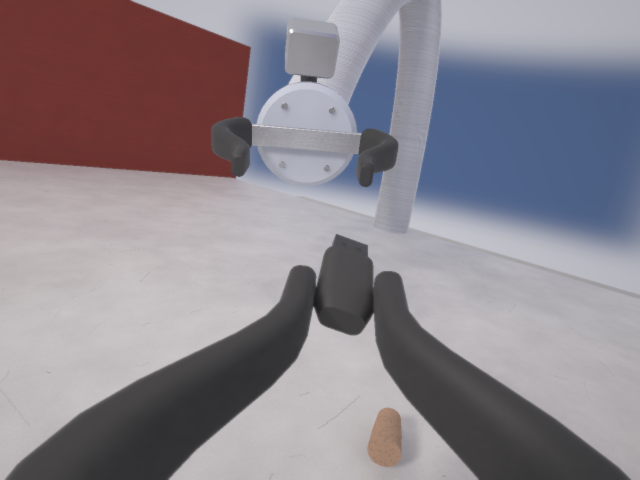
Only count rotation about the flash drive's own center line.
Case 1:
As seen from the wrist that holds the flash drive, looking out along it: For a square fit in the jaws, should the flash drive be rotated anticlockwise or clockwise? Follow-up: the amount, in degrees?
Anticlockwise, 17°
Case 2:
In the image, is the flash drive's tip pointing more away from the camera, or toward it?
Away
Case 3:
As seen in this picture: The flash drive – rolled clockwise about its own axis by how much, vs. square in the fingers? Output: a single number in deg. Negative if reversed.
+17
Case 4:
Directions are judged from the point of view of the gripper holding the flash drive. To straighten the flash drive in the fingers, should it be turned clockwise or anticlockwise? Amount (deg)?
Anticlockwise, 17°
